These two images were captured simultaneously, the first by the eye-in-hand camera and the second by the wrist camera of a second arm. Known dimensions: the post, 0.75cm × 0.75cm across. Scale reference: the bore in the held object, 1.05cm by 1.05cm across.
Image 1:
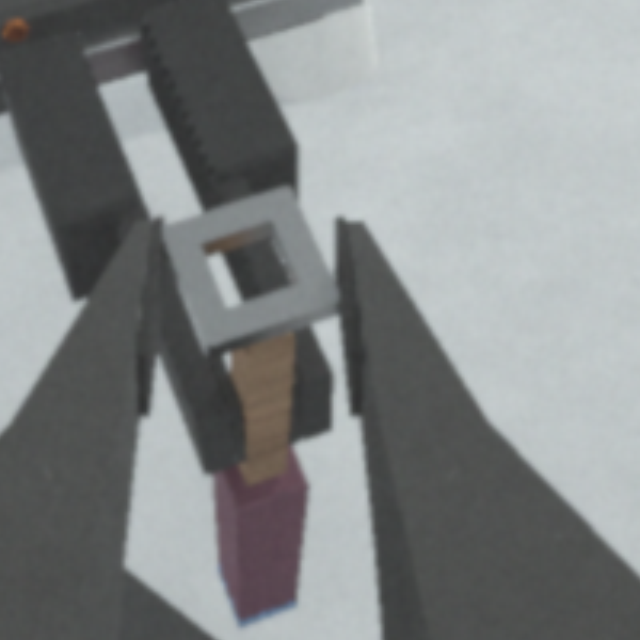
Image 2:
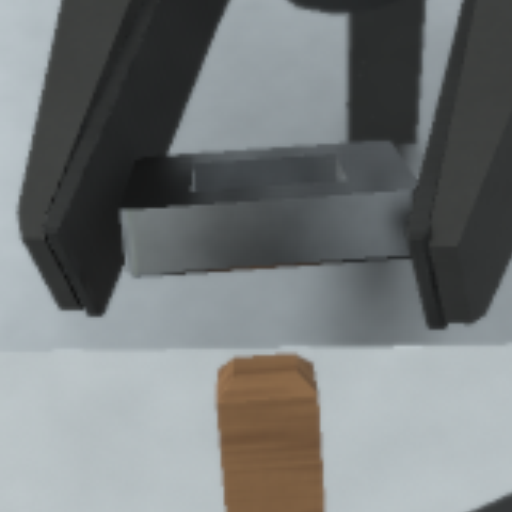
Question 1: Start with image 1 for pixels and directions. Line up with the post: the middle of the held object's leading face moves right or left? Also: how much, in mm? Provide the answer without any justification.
1.7 mm right
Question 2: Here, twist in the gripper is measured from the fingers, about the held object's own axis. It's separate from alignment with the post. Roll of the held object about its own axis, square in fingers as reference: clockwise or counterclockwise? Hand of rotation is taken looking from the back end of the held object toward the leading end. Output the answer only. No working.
counterclockwise
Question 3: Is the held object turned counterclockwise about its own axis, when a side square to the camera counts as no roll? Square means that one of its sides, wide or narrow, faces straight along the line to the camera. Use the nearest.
yes
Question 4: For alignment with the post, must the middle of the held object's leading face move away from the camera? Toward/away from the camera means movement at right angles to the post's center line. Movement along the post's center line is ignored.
no
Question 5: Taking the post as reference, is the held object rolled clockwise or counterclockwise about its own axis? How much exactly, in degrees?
0°
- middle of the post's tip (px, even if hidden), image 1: (261, 320)
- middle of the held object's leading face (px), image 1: (249, 278)
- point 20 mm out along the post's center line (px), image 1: (262, 255)
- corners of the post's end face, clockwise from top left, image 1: (241, 312), (270, 302), (282, 329), (252, 339)
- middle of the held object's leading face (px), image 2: (271, 235)
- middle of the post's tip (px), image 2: (264, 364)
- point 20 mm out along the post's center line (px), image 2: (245, 95)
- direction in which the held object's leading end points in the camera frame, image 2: [0.06, 0.94, 0.33]
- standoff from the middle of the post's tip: 10.3 mm
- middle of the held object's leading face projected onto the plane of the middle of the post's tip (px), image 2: (280, 372)
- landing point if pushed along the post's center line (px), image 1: (249, 311)
